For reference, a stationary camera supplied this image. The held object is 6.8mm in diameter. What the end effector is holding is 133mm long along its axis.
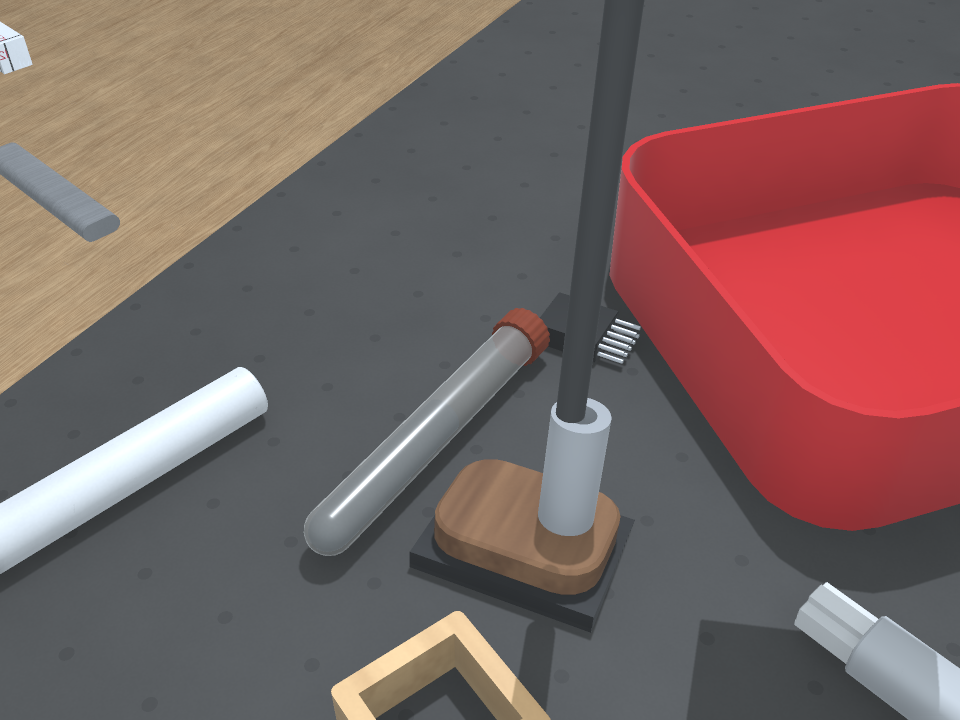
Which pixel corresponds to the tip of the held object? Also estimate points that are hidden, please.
(570, 413)
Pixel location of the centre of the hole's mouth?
(581, 414)
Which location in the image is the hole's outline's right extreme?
(597, 417)
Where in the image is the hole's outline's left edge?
(565, 412)
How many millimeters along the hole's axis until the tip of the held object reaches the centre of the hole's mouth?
6.7 mm
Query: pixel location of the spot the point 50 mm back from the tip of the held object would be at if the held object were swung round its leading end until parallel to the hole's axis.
(598, 217)
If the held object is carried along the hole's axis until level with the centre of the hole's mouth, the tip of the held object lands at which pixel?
(567, 436)
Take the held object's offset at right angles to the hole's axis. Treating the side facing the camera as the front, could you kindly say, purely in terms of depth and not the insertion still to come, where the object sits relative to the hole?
In front of it
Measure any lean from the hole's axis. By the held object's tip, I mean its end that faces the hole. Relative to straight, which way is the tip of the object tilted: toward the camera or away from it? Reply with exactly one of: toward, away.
away
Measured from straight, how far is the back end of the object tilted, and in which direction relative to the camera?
4°, toward the camera
